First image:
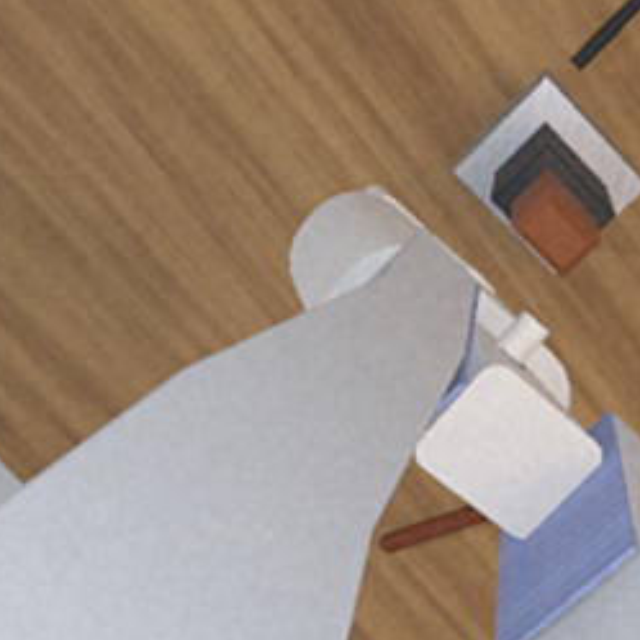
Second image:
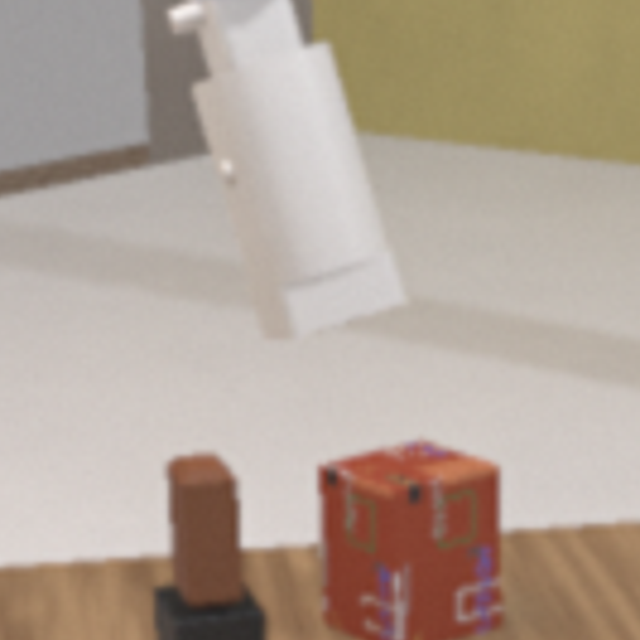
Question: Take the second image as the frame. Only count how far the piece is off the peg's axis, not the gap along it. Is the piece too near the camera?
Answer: Yes
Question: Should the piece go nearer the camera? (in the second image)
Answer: No
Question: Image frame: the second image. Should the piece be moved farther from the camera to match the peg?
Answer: Yes
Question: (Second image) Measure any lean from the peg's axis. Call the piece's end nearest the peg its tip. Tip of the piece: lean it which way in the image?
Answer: Left
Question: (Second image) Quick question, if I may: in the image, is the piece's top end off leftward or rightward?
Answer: It is off 14.2° leftward.
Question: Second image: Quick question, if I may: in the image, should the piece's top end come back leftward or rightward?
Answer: It should come back 14.2° rightward.
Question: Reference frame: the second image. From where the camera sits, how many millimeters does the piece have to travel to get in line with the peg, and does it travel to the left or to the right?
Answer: 27.0 mm, to the left
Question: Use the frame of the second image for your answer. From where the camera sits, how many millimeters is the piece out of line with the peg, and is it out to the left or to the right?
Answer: 27.0 mm, to the right
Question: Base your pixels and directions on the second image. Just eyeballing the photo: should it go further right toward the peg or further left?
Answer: It should go further left.
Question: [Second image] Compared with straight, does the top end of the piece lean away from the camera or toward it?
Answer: away
